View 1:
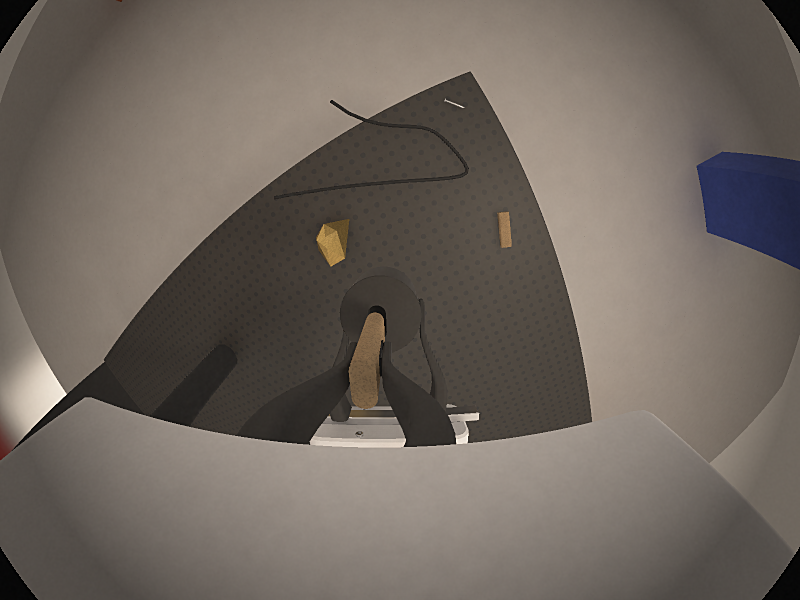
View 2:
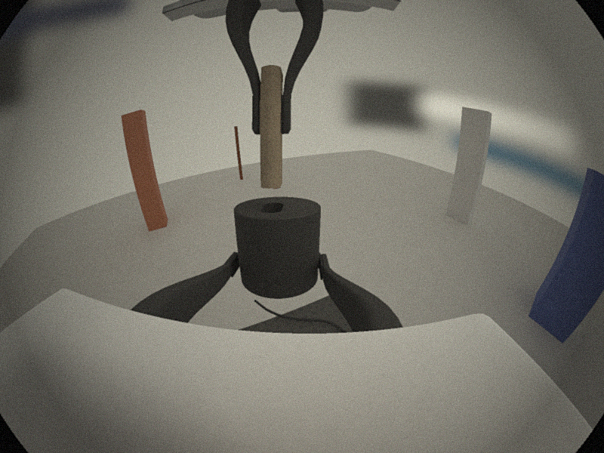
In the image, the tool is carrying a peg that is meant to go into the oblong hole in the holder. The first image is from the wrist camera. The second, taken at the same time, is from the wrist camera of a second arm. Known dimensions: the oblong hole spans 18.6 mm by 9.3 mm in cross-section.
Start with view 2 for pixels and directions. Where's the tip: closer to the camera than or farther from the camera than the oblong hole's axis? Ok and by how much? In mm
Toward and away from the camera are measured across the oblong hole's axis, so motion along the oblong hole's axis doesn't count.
0 mm

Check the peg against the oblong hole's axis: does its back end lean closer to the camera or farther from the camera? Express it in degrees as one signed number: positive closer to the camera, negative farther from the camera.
0.0

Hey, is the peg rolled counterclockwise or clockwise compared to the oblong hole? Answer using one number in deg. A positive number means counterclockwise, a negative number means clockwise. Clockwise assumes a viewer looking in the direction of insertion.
0.0

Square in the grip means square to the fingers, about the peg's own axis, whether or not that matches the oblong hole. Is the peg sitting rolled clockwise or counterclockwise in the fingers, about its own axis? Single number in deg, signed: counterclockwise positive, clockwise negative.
0.0
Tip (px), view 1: (375, 330)
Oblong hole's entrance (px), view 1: (377, 323)
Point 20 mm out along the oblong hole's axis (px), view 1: (374, 337)
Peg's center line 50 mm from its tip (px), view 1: (363, 383)
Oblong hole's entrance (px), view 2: (272, 207)
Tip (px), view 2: (272, 185)
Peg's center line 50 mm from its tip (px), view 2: (272, 74)
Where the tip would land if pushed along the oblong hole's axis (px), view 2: (272, 207)
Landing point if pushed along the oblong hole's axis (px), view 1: (377, 323)
